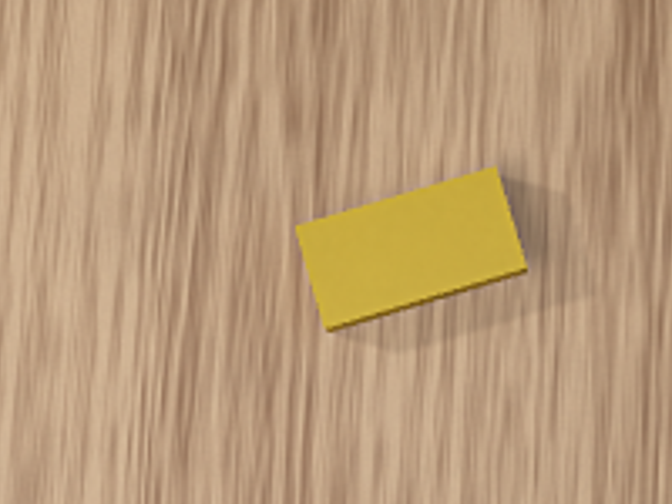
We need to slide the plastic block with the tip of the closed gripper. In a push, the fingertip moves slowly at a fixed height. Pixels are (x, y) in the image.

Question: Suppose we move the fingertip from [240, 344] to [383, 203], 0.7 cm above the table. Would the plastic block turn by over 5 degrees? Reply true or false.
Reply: true
